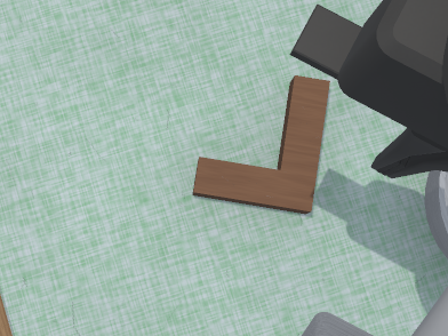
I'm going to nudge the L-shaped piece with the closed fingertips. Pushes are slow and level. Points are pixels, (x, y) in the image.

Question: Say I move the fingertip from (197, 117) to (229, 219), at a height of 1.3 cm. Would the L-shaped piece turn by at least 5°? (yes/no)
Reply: yes
